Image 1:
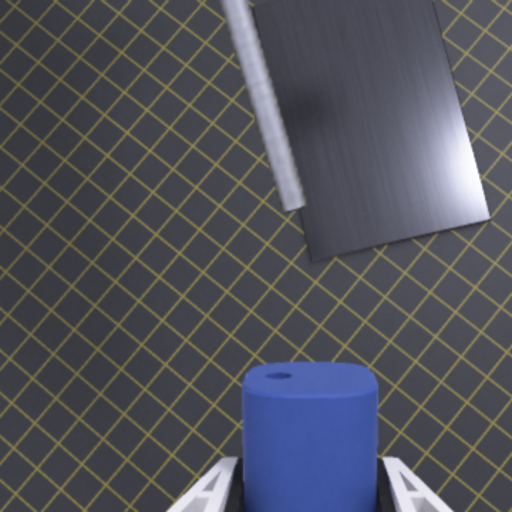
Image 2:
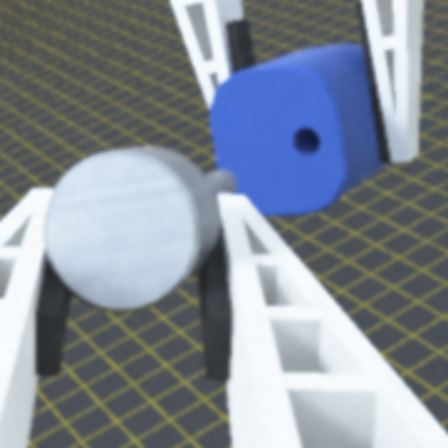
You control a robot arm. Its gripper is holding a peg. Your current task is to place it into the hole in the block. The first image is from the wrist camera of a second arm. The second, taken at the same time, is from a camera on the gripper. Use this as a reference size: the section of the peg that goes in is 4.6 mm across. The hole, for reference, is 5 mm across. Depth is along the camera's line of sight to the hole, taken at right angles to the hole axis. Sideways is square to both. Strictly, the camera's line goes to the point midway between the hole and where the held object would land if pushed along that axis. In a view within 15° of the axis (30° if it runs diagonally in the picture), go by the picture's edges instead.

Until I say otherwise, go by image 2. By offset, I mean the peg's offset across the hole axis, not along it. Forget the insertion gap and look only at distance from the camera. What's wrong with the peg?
Too far from the camera.

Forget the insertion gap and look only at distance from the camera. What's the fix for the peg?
Move it toward the camera.

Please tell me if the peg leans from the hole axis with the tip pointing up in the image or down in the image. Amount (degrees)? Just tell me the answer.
0°

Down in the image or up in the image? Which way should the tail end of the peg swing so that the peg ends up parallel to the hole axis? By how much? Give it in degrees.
0°

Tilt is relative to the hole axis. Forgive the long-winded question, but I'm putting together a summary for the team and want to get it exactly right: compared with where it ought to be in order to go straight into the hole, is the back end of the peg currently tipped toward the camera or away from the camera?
Toward

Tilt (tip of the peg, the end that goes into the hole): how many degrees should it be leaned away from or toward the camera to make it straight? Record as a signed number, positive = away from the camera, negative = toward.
-18°

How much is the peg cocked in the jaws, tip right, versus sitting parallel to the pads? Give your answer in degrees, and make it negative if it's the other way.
12

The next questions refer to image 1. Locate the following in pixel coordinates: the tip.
[295, 209]

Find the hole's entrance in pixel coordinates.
[278, 375]

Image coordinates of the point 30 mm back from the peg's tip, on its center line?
[243, 32]

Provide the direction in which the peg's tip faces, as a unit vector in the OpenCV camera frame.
[0.28, 0.91, 0.31]

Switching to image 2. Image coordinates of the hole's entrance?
[306, 141]

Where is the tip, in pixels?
[223, 184]

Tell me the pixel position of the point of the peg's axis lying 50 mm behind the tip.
[162, 212]

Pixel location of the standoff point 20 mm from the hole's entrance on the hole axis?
[265, 164]

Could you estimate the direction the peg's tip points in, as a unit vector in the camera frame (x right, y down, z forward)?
[0.18, 0.05, 0.98]

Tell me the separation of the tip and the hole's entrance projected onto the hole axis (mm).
30.1 mm

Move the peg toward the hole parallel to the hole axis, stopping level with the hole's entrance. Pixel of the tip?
[290, 148]

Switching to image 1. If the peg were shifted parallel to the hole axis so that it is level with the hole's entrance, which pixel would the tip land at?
[296, 374]
